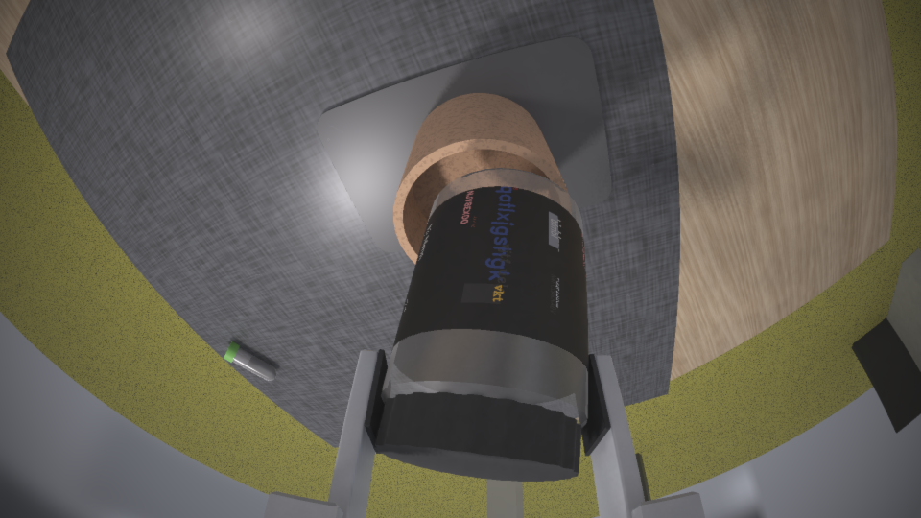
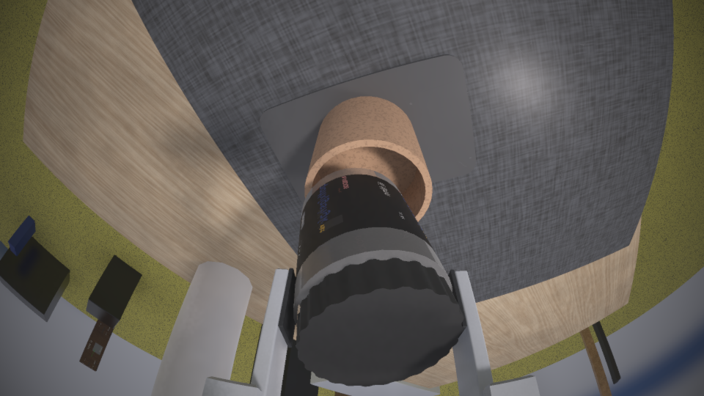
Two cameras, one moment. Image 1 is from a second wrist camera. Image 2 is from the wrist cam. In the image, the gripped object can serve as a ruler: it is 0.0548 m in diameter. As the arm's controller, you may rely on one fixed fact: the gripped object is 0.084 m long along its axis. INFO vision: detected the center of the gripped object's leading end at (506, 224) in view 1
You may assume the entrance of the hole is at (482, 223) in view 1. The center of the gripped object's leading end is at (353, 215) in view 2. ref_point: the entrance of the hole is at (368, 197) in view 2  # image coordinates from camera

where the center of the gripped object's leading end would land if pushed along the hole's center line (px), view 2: (353, 204)
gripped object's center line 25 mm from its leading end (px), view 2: (359, 241)
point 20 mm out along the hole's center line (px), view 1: (484, 255)
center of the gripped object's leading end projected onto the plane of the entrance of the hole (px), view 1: (504, 212)
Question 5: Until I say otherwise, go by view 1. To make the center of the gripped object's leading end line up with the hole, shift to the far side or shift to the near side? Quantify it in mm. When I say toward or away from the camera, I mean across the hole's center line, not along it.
4.4 mm to the far side
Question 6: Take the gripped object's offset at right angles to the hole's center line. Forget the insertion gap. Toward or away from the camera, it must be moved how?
Away from the camera
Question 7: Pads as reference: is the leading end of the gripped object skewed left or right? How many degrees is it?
7° right
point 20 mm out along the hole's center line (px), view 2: (369, 222)
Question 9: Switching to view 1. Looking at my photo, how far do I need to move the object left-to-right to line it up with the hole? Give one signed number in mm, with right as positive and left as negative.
-8.7 mm
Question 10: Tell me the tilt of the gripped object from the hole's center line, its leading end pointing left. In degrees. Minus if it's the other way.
-9
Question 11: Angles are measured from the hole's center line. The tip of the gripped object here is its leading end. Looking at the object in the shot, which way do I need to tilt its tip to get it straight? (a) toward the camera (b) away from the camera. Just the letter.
b
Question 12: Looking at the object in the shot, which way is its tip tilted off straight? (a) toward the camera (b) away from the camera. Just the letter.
a
